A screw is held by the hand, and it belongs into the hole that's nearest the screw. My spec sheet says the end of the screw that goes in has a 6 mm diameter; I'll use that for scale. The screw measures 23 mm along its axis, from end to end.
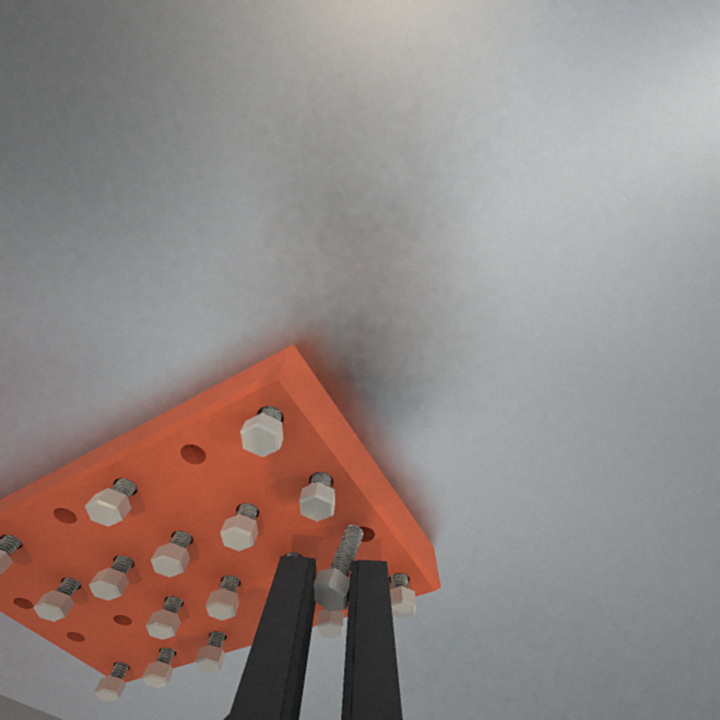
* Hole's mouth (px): (363, 534)
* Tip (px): (354, 531)
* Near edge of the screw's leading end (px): (355, 524)
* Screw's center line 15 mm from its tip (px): (339, 571)
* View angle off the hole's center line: 52°
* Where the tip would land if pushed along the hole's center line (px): (354, 527)
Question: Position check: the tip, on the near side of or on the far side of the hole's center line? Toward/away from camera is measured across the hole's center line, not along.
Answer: Near side
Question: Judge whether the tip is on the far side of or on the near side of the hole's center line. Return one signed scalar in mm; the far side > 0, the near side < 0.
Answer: -3.2
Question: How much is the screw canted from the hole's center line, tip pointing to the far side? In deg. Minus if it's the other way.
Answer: 6
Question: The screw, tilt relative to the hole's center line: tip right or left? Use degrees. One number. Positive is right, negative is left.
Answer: 15
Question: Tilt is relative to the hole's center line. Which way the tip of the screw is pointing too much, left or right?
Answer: It points too much to the right.
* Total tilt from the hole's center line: 16°
